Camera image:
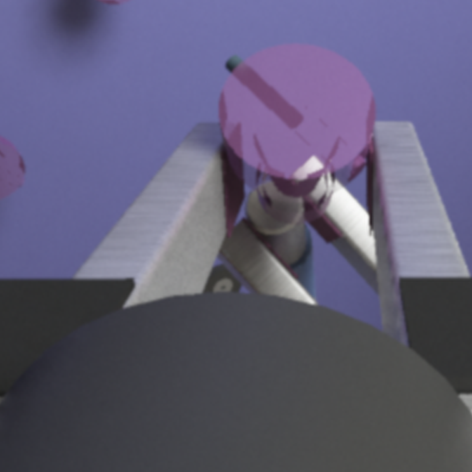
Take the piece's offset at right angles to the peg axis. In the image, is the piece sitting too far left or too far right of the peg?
Right
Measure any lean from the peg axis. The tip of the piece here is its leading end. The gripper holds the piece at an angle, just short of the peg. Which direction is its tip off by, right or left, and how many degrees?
Left, 3 degrees
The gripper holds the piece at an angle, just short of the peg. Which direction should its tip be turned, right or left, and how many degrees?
Right, 3 degrees
